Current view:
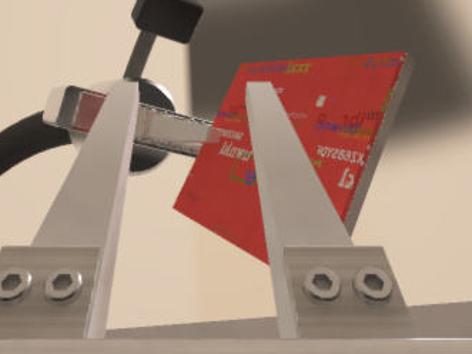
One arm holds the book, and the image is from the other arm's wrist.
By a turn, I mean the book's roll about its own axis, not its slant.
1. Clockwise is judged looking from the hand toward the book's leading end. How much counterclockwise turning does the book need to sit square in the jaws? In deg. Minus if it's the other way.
-14
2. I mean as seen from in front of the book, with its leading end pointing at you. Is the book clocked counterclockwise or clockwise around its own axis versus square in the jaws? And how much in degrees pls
14° clockwise
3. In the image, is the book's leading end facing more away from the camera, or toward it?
Toward
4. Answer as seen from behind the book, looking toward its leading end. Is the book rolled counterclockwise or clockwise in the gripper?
Counterclockwise
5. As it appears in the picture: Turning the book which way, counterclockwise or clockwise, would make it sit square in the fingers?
Counterclockwise
